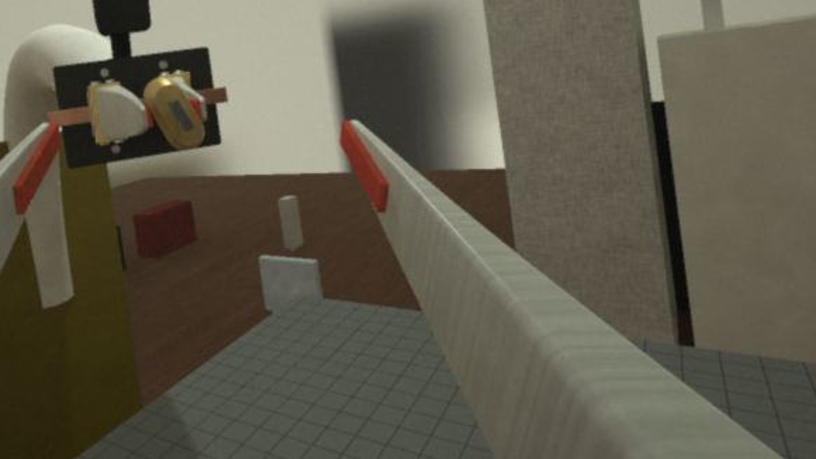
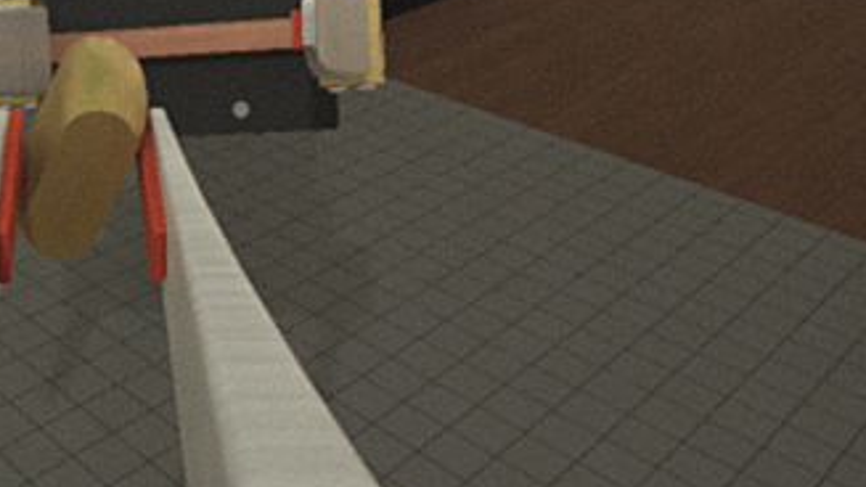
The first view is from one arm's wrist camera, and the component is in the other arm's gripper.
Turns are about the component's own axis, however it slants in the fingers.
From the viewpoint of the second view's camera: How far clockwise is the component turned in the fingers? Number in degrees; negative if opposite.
23
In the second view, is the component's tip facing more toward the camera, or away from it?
Away
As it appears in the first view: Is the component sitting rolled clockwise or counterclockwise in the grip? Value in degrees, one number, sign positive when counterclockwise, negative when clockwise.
23
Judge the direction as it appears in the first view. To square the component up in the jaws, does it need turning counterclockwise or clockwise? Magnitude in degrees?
23° clockwise
